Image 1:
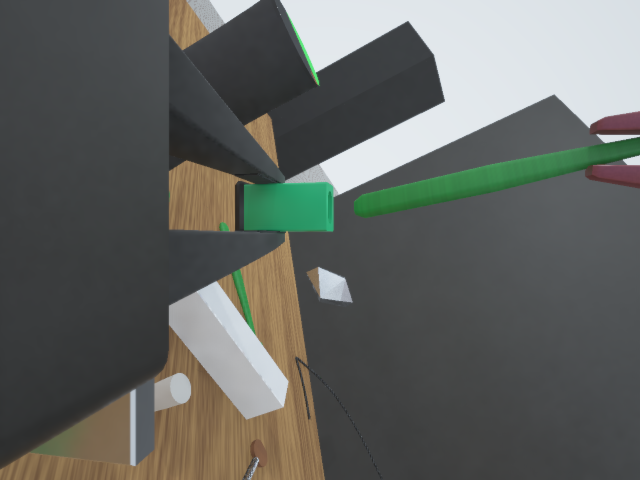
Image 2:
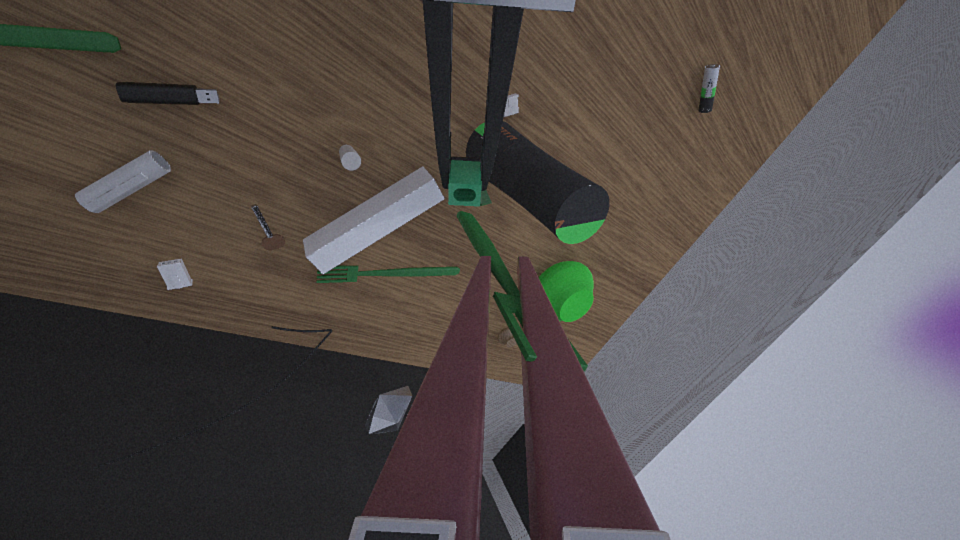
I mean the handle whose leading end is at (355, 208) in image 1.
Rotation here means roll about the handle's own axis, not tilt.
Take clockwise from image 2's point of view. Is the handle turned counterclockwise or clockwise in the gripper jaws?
Clockwise

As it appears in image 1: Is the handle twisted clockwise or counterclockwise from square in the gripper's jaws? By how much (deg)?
19.3 deg clockwise

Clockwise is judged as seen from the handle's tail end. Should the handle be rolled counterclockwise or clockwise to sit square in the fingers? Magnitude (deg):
19.3 deg counterclockwise

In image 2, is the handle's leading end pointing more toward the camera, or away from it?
Away

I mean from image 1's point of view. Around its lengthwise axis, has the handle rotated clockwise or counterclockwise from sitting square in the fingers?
Clockwise
